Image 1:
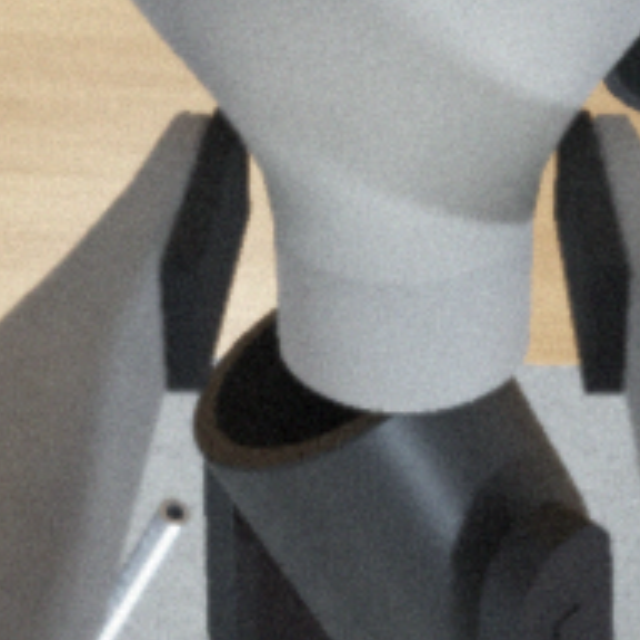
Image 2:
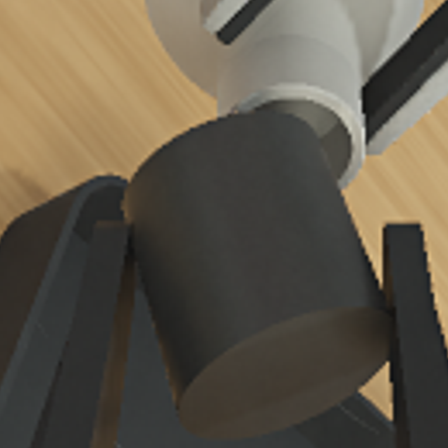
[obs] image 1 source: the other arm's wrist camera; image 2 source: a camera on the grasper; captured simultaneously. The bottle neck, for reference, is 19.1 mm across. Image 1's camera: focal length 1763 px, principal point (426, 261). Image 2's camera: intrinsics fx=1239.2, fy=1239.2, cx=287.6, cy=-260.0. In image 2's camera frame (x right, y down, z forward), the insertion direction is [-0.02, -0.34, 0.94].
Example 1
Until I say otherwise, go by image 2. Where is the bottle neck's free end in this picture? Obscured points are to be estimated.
(290, 149)

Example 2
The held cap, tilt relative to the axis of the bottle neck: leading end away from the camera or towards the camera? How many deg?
18 degrees towards

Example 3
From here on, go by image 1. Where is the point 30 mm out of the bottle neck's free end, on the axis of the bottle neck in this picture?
(408, 629)

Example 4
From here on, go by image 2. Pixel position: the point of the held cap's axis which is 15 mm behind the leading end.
(261, 288)

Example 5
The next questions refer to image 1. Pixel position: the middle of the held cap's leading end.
(325, 357)

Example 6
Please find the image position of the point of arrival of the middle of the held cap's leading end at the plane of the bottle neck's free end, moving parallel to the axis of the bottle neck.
(323, 301)

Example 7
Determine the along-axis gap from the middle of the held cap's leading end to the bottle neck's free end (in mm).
5.5

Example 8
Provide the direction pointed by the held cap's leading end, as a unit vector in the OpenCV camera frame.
[-0.44, -0.76, -0.48]

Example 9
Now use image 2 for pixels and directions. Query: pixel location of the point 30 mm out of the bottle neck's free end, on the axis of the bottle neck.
(297, 337)

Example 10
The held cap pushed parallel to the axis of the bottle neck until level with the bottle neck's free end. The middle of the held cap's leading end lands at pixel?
(224, 147)

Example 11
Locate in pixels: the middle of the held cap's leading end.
(222, 176)

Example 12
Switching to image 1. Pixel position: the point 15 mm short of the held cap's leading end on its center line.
(407, 487)

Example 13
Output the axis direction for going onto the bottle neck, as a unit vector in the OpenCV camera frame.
[0.00, -0.85, -0.53]

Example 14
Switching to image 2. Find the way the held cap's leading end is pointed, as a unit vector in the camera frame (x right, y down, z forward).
[-0.33, -0.59, 0.74]

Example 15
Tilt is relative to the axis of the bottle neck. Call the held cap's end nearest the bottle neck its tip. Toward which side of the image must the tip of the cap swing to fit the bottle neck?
Right

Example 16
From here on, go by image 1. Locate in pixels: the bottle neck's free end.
(404, 339)

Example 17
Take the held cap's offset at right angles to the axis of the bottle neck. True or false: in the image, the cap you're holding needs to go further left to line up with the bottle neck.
False

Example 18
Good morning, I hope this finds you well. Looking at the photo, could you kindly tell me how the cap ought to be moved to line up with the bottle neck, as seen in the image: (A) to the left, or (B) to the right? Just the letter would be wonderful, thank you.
B
